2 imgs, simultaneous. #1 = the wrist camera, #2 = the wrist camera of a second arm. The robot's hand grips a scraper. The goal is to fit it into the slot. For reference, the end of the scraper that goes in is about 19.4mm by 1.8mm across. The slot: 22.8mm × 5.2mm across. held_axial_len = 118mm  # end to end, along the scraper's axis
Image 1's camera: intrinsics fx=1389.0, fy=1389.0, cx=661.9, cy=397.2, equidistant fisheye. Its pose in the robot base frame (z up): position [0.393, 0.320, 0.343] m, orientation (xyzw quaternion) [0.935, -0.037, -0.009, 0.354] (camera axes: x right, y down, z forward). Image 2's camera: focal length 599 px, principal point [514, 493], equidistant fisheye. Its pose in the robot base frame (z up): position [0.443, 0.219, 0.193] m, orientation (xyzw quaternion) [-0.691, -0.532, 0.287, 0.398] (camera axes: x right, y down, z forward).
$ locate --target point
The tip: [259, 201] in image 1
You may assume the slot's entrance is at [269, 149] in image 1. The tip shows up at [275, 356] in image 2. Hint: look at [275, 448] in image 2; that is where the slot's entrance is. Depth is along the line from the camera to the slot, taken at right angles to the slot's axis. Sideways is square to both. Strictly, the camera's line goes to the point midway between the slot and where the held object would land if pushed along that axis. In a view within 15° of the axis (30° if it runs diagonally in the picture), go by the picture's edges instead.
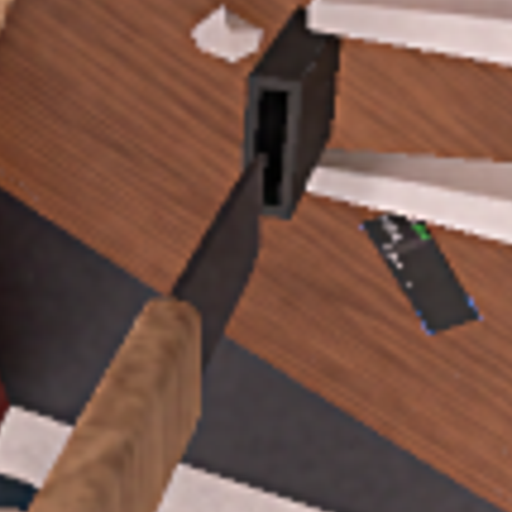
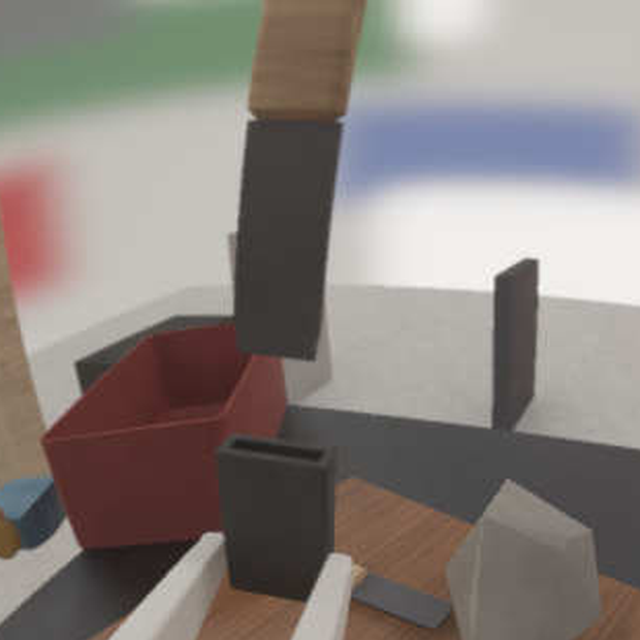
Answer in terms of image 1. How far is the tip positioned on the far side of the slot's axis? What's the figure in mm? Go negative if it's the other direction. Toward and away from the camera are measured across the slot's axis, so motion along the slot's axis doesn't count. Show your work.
Image 1: tip at [259, 201], slot at [269, 149]
Image 2: tip at [275, 356], slot at [275, 448]
Let g be the gap along the axis, d the offset away from image 1's camera, and s the offset to the right in image 1
s ≈ 3.0 mm
In image 1 it looks 8.3 mm out along the axis: 0.44 g + 0.9 d - 0.01 s = 8.3
In image 2 it looks 19.5 mm out along the axis: 0.88 g + 0.32 d - 0.34 s = 19.5
Solving: g = 24.3 mm, d = -2.6 mm
=> -2.6

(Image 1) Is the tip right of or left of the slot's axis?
right

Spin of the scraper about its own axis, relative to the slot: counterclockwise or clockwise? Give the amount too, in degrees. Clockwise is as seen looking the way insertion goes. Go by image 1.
counterclockwise, 1°

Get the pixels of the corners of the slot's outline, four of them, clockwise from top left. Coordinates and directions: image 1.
[259, 89], [288, 92], [279, 207], [251, 203]

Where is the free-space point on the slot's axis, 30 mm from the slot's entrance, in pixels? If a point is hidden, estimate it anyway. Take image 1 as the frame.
[229, 220]

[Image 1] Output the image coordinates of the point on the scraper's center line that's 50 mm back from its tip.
[174, 358]

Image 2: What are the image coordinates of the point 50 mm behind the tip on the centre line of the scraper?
[295, 115]

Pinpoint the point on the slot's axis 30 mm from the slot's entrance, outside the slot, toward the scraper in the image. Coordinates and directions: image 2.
[277, 325]

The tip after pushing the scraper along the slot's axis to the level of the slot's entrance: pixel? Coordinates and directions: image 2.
[275, 457]

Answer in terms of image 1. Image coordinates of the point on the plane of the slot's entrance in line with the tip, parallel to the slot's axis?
[290, 145]
